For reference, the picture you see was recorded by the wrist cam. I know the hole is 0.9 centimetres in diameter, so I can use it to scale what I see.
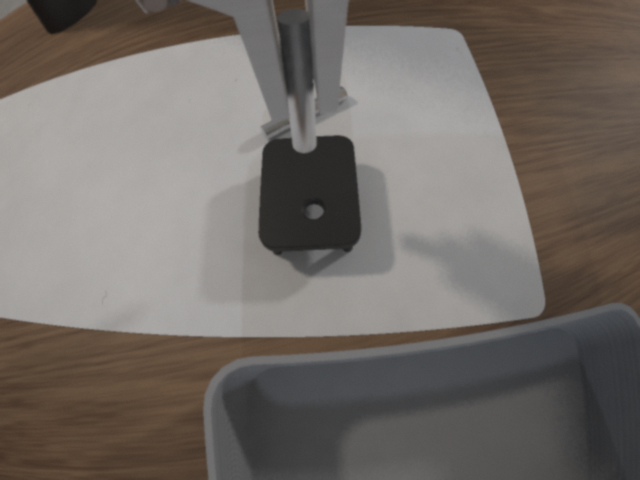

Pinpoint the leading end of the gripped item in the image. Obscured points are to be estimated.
(304, 143)
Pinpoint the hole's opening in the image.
(313, 208)
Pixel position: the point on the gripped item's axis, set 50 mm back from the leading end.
(294, 24)
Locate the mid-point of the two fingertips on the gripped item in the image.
(300, 86)
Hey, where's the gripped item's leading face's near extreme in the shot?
(306, 152)
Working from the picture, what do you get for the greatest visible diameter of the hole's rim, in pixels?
21 px
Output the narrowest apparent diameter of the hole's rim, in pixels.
19 px
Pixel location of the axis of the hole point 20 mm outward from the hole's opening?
(309, 185)
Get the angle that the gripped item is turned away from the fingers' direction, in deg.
10.2°
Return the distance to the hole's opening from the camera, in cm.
15.3 cm
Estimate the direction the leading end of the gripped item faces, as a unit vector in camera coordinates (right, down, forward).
[0.03, 0.44, 0.90]
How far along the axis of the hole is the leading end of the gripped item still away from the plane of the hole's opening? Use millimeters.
31.7 mm
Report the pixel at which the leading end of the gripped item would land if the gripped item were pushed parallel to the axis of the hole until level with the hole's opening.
(310, 186)
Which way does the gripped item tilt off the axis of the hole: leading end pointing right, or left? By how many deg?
Left, 2.0°
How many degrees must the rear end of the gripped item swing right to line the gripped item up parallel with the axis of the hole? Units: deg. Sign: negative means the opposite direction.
-2.0
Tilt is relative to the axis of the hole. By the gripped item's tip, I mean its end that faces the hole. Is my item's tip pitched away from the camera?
No.
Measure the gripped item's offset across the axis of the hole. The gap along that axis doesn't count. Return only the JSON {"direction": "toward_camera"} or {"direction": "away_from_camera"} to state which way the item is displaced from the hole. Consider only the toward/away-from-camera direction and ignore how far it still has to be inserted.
{"direction": "away_from_camera"}
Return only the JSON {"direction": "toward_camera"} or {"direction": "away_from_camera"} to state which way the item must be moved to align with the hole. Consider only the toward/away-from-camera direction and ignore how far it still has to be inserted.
{"direction": "toward_camera"}
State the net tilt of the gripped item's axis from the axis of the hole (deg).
4.4°
